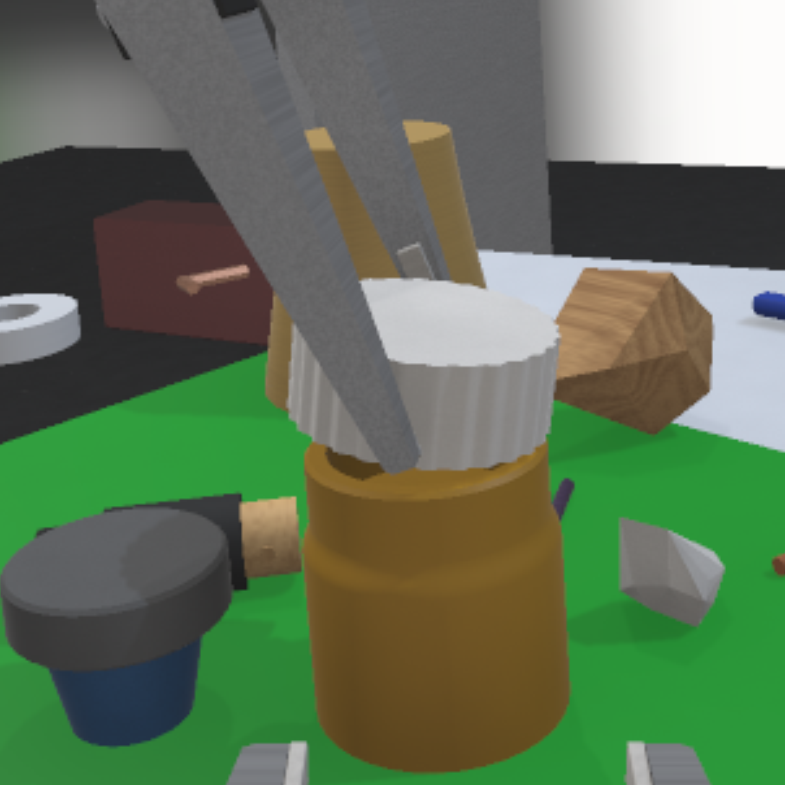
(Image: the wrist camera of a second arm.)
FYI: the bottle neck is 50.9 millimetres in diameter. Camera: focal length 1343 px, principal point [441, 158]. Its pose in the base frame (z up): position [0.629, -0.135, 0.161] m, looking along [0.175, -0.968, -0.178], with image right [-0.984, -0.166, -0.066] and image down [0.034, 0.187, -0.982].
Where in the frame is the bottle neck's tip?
[425, 443]
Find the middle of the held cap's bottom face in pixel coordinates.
[419, 413]
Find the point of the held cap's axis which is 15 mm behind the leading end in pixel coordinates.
[425, 345]
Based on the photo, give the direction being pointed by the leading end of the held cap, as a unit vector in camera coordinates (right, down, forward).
[-0.09, 0.97, 0.20]
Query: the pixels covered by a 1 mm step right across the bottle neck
4.8
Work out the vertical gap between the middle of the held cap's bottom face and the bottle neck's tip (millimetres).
5.5
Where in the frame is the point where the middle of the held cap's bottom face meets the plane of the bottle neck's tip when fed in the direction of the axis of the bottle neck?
[420, 438]
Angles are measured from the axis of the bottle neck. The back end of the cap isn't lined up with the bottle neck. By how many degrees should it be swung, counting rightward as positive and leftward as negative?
-9°
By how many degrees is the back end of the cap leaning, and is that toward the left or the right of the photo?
9°, toward the right.
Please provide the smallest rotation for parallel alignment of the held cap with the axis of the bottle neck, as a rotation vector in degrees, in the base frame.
[0, 9, 0]
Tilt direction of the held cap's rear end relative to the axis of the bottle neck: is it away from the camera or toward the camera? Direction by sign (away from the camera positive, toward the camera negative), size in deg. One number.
-2
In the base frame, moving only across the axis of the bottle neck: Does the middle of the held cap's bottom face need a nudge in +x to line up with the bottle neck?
no
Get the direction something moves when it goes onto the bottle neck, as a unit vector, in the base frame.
[0.00, 0.00, -1.00]
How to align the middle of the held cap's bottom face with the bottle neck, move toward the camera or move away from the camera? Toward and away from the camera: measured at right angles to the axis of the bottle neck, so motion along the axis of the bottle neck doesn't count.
toward
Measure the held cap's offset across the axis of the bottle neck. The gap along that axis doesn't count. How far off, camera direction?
3.0 mm too far from the camera.
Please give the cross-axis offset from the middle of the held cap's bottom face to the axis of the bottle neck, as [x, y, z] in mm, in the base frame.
[-1.4, 2.8, 0.0]
